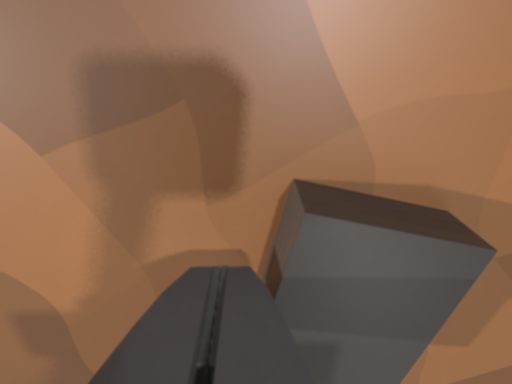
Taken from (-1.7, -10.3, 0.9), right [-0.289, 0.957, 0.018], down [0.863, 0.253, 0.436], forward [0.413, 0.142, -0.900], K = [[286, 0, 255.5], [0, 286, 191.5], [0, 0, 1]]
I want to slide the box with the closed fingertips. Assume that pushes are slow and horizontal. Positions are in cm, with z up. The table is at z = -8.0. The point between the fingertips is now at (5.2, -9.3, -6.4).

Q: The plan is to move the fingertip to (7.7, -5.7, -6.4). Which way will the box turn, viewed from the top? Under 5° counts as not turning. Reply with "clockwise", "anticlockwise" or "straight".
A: anticlockwise

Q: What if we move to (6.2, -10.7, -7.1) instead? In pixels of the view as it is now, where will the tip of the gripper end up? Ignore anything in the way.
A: (179, 280)

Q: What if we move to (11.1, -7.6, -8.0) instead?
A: (230, 355)

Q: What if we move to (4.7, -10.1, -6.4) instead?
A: (201, 265)
